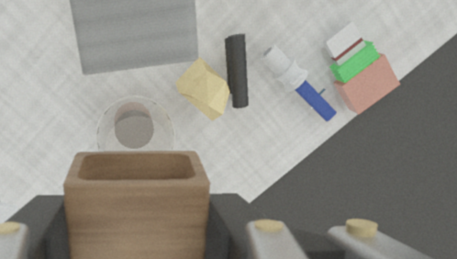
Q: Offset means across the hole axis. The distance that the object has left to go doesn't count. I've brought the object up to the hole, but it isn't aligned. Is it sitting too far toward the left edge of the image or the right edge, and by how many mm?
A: The right edge, 1 mm
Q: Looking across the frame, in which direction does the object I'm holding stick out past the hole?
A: To the right.
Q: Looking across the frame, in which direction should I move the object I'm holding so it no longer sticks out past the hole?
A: To the left.
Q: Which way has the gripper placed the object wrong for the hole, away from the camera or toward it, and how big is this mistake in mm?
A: Away from the camera, 2 mm.
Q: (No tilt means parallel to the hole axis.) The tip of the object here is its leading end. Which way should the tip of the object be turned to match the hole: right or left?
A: Left
